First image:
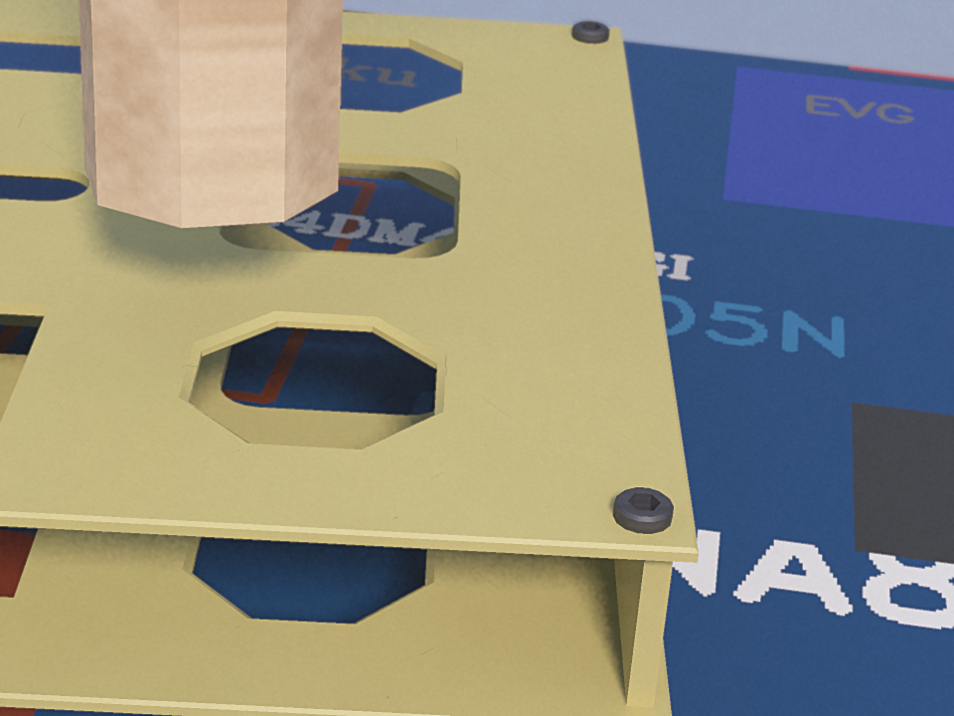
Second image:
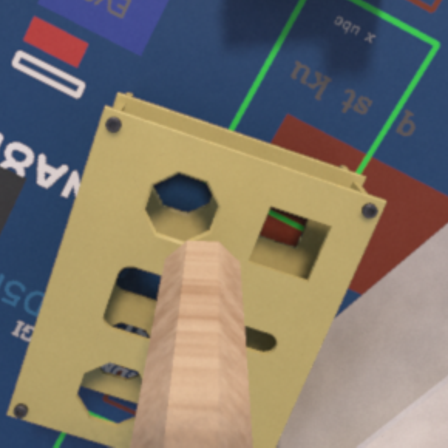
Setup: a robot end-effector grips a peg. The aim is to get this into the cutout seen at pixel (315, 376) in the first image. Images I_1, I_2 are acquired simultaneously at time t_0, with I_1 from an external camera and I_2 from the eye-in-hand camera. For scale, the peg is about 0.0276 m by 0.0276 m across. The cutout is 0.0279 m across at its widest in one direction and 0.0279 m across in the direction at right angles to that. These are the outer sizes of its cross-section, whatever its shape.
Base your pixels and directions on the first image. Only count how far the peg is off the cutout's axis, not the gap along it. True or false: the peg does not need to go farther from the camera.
True
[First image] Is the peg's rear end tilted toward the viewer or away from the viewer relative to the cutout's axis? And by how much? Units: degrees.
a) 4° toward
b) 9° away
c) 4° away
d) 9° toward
c
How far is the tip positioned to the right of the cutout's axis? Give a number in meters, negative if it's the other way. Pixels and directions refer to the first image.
-0.0122
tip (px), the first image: (210, 179)
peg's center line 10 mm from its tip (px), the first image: (210, 97)
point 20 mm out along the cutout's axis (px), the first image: (318, 221)
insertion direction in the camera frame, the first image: [-0.06, 0.86, 0.50]
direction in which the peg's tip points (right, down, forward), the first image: [-0.06, 0.90, 0.44]
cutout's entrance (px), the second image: (181, 208)
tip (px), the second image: (202, 274)
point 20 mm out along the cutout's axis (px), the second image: (177, 235)
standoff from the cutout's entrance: 0.0183 m
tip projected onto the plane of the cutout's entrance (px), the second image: (202, 246)
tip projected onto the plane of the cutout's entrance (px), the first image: (212, 316)
